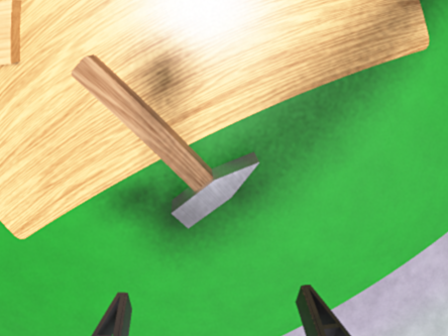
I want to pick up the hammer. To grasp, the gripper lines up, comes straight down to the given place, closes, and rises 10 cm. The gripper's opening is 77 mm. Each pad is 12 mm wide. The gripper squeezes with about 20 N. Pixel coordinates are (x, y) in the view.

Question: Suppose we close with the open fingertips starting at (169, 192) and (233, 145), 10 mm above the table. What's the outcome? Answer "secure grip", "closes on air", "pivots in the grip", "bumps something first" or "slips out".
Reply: secure grip
